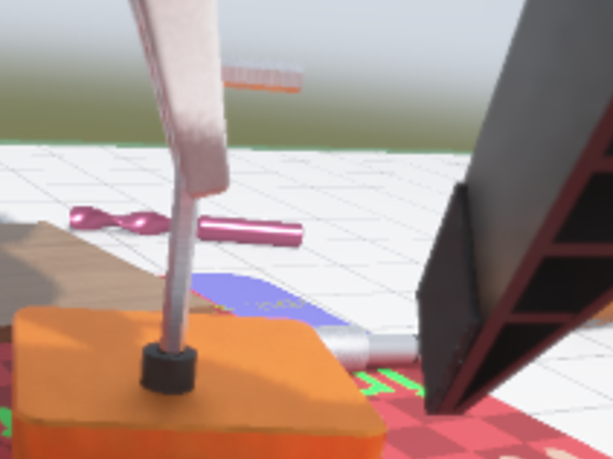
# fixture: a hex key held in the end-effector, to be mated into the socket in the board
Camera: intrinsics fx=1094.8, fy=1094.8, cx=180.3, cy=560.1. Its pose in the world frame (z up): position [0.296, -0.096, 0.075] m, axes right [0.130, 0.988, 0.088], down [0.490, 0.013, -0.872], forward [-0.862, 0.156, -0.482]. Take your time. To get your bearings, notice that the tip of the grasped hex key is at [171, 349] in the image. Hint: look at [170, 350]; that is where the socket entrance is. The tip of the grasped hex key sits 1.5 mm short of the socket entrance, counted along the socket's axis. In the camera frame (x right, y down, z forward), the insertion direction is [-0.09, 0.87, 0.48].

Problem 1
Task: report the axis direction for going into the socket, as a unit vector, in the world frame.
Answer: [0.00, 0.00, -1.00]

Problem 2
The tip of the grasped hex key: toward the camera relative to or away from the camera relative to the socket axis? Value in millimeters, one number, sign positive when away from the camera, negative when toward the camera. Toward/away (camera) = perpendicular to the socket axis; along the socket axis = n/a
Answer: -4.3

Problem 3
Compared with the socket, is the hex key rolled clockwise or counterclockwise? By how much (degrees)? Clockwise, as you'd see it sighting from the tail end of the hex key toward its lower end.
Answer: Unclear from this view: somewhere between 36 deg clockwise and 18 deg counterclockwise. A closer look or another angle would help.

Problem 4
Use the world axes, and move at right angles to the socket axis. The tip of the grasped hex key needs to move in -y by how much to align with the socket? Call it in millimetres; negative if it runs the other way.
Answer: -0.4

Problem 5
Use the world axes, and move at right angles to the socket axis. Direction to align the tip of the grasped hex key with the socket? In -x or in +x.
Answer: -x

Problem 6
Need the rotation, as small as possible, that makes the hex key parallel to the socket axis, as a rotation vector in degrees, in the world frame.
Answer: [0, -4, 0]

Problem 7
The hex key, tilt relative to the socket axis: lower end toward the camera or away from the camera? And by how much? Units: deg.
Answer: away, 4 deg

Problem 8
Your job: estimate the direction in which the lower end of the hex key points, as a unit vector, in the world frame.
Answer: [-0.08, 0.00, -1.00]
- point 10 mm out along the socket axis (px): [176, 278]
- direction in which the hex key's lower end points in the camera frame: [-0.09, 0.83, 0.55]
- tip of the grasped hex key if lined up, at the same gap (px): [171, 339]
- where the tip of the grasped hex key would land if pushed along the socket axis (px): [171, 360]
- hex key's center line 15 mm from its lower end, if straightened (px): [181, 236]
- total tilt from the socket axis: 4 deg
